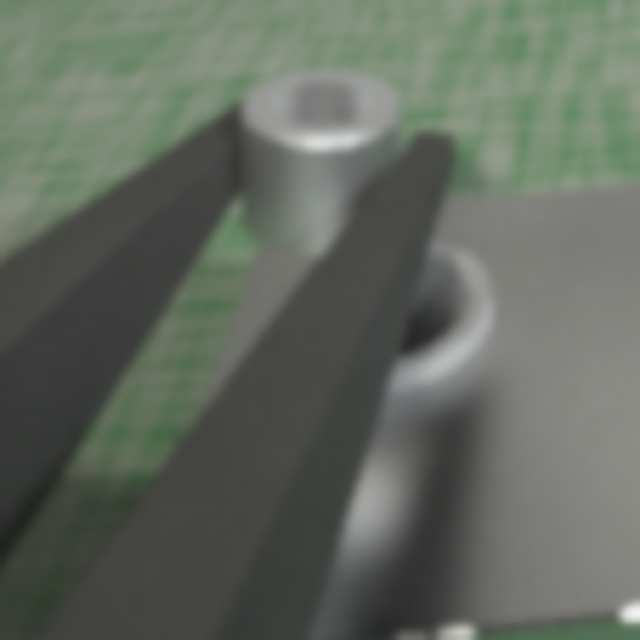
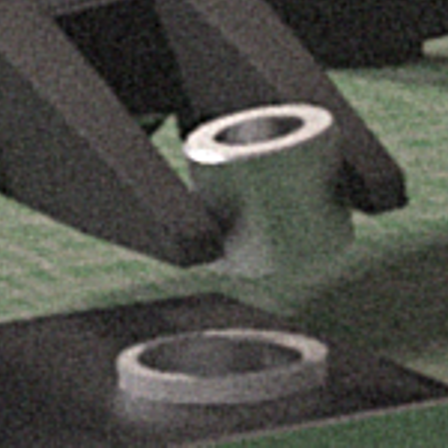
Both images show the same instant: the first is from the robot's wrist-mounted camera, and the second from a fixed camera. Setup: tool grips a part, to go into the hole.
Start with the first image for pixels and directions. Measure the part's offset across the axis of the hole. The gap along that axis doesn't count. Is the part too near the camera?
No
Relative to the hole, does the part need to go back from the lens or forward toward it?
Forward toward the lens, 4.2 mm.
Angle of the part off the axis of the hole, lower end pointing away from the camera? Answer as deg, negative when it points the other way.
0
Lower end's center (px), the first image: (320, 211)
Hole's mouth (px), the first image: (388, 303)
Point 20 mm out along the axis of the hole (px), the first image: (362, 165)
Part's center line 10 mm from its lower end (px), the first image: (322, 138)
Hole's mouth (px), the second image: (222, 354)
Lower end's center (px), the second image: (279, 246)
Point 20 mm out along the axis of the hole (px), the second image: (218, 187)
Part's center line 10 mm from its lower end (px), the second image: (265, 167)
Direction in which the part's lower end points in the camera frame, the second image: [0.16, 0.98, 0.15]
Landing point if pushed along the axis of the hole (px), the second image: (282, 350)
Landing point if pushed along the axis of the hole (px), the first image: (337, 295)
